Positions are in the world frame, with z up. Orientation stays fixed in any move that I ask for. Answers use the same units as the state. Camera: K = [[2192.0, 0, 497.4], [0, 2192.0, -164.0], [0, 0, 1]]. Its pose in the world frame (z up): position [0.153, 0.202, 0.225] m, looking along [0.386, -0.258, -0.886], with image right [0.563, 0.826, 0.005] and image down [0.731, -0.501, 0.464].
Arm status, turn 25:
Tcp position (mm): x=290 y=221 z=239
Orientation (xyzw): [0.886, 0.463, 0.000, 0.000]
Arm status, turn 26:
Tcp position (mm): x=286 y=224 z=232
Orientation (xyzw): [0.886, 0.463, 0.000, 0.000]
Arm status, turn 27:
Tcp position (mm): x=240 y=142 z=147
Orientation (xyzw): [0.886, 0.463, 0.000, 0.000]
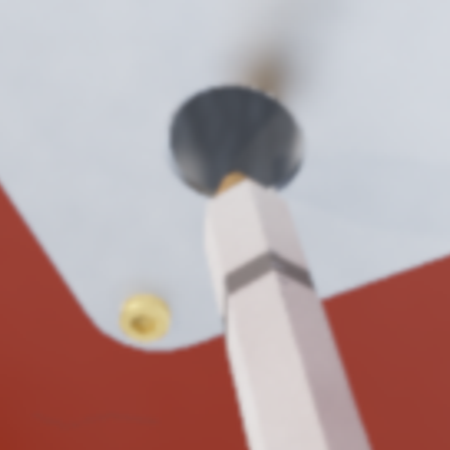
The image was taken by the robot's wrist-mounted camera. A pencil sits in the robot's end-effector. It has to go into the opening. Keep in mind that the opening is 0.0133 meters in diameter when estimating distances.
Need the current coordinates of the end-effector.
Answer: x=240 y=142 z=147

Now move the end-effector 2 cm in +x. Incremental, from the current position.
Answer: x=20 y=0 z=0

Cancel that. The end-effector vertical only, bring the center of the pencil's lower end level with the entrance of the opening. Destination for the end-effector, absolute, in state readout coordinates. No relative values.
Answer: x=240 y=142 z=147

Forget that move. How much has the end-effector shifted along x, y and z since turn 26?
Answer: x=-46 y=-82 z=-85
